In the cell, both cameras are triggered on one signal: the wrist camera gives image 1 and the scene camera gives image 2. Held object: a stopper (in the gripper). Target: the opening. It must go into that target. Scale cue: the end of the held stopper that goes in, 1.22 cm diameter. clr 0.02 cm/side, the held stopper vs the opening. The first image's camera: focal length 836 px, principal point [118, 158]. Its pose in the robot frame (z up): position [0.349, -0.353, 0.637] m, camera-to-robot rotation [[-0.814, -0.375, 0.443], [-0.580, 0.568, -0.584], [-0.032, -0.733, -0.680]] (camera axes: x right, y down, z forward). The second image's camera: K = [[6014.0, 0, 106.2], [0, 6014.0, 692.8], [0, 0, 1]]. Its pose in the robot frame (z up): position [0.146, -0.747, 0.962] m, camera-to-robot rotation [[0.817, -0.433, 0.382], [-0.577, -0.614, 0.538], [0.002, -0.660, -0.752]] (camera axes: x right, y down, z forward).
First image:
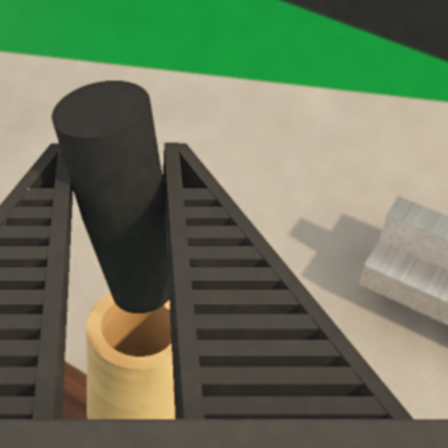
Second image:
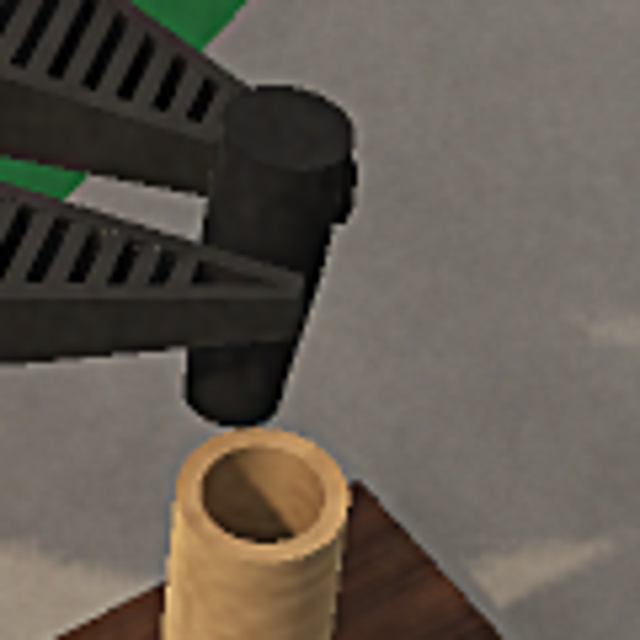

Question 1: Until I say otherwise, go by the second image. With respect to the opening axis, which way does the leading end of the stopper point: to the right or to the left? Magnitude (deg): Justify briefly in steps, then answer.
Leading end at [231, 396]
30 mm back along its center line: [282, 157]
If it were straight, that would be at [252, 192]
The difference has a component of 25.5 px to the right
At about 10.54 px/mm, that's 25.5 / 10.54 = 2.4 mm
Its back end leans asin(2.4 / 30) = 5° that way, so its leading end points to the left
Answer: 5 degrees left
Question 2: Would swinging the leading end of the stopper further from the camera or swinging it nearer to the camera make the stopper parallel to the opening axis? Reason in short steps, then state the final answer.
If it were straight, the stopper would be seen about 40° from end-on
It's seen about 51° from end-on
Its back end leans 51 - 40 = 11° further from the camera, so its leading end points nearer to the camera
Answer: further
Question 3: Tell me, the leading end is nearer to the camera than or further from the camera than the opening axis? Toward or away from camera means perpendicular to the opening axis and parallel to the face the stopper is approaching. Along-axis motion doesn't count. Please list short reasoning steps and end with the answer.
The second image: leading end at [231, 396], opening at [262, 494]
The first image: leading end at [142, 290], opening at [138, 326]
Let g be the gap along the axis, d the offset away from the second image's camera, and s the offset to the right in the second image
s ≈ -4.1 mm
In the second image it looks 9.2 mm out along the axis: 0.64 g + 0.77 d = 9.2
In the first image it looks 5.4 mm out along the axis: 0.64 g - 0.23 d + 0.73 s = 5.4
Solving: g = 13.4 mm, d = 0.8 mm
Answer: further
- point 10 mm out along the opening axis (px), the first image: [140, 284]
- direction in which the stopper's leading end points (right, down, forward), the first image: [0.18, 0.79, 0.59]
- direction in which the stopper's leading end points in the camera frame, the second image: [-0.15, 0.73, 0.67]
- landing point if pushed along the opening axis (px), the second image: [222, 483]
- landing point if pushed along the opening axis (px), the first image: [139, 346]
